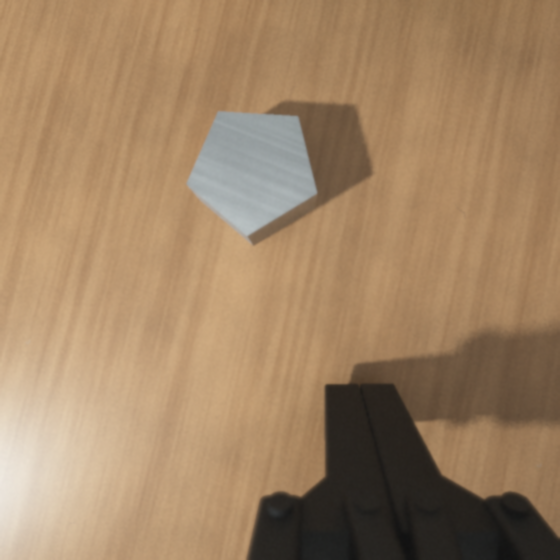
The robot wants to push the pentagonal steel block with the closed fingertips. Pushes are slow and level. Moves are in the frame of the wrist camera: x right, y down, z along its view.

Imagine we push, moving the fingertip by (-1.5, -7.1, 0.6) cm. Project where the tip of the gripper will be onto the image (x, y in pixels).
(303, 158)

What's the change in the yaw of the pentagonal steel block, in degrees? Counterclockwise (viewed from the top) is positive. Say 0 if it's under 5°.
50
